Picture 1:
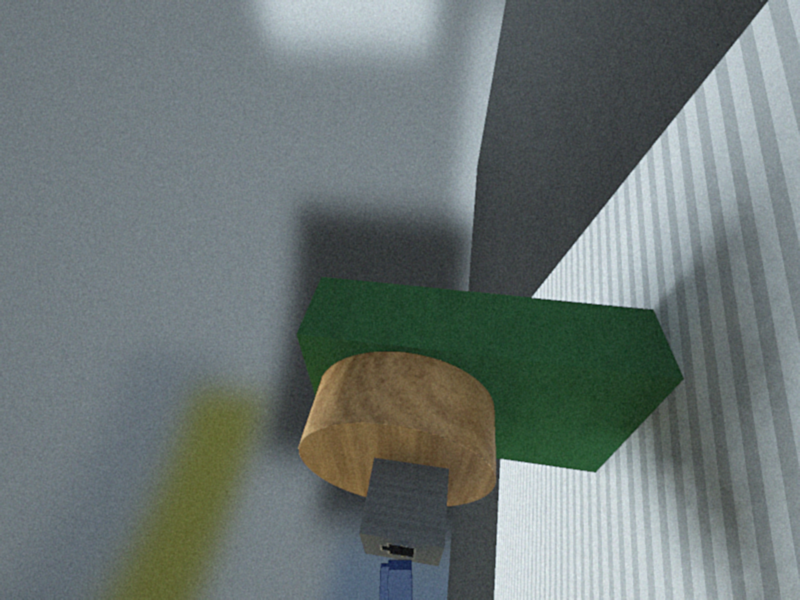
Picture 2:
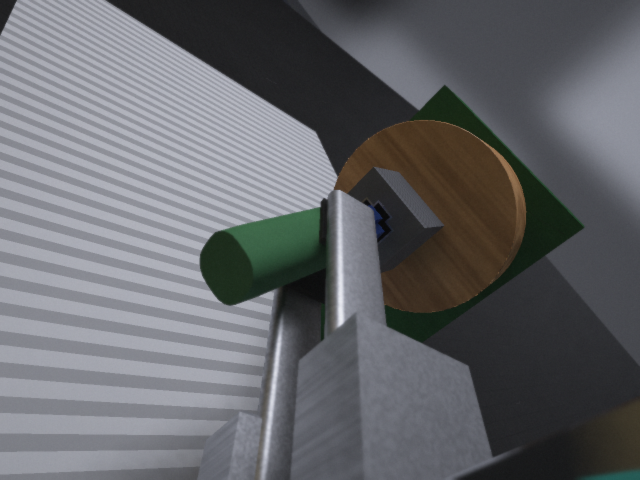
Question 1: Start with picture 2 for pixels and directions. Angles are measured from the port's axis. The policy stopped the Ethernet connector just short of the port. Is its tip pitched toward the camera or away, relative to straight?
Its tip is pitched toward the camera.
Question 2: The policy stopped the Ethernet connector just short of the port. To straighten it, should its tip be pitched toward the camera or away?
Its tip should be pitched away from the camera.
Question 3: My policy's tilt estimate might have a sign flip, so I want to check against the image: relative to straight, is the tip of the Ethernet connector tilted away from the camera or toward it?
The tip is tilted toward the camera.
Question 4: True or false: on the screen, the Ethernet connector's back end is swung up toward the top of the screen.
False
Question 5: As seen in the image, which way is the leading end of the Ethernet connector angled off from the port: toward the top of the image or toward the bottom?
top
